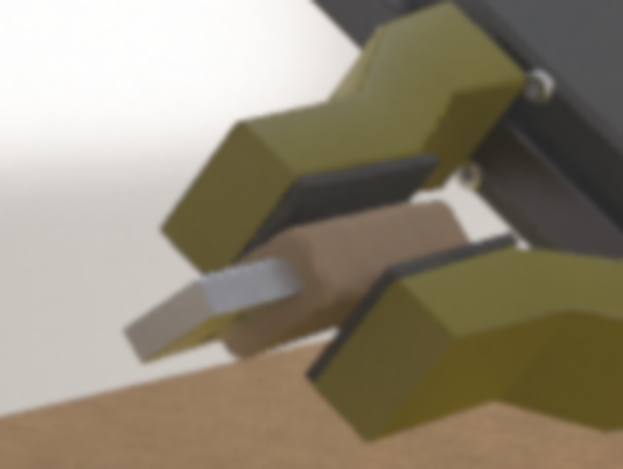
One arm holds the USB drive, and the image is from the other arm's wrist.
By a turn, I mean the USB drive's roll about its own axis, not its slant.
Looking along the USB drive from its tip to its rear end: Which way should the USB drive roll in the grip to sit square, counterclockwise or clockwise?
Counterclockwise
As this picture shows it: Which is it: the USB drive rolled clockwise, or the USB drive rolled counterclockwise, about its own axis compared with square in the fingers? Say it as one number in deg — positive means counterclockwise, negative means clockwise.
-17
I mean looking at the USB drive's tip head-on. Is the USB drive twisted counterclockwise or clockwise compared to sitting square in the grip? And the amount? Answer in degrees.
Clockwise, 17 degrees
